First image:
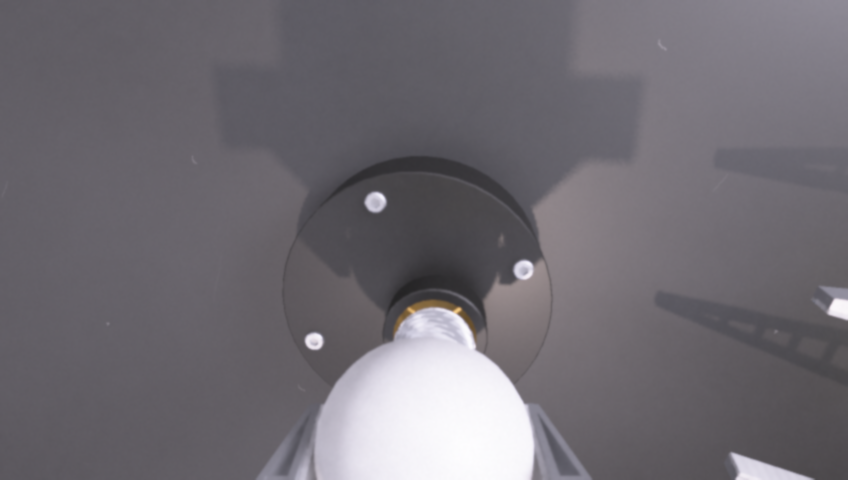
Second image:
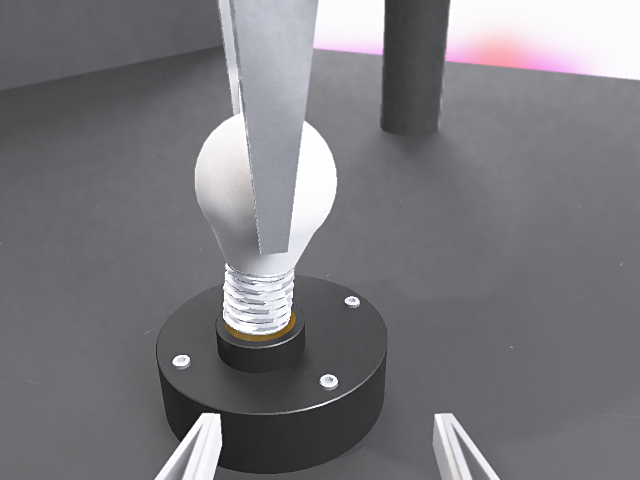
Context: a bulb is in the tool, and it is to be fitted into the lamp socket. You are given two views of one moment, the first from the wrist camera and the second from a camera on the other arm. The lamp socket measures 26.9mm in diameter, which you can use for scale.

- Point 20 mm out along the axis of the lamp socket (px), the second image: [257, 274]
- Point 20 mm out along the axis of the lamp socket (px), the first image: [430, 372]

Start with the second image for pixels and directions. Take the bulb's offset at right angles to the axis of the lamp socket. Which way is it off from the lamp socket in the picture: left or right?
Left
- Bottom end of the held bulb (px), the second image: [256, 317]
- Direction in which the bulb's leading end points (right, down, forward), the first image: [0.06, -0.22, 0.97]
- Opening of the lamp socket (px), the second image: [260, 319]
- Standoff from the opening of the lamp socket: 1.4 mm
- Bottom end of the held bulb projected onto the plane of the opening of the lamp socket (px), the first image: [434, 341]
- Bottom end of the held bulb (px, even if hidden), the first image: [434, 343]
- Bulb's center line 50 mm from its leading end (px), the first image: [425, 431]
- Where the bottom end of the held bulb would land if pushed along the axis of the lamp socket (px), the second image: [257, 320]

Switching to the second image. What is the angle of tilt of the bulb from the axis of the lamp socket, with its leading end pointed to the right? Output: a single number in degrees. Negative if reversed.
-6

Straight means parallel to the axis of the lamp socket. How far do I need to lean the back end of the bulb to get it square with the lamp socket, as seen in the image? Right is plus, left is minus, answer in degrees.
-6°
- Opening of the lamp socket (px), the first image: [434, 337]
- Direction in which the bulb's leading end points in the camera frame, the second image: [-0.11, 0.89, 0.44]
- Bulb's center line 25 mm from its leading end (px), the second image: [260, 259]

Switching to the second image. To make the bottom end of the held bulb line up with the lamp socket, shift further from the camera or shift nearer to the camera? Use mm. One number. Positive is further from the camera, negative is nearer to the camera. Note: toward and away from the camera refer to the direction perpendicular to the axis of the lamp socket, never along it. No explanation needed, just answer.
+0.1

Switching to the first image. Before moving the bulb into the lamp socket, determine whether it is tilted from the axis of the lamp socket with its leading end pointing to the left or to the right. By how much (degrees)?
0°

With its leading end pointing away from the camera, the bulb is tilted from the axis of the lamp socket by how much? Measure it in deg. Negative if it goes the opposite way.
+6
